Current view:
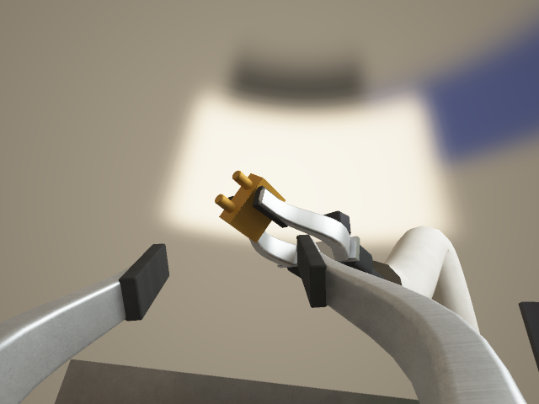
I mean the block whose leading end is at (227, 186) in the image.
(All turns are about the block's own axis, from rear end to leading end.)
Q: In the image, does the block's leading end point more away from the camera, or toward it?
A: toward
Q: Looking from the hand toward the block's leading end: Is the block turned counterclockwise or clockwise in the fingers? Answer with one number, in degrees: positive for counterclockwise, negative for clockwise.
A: 30
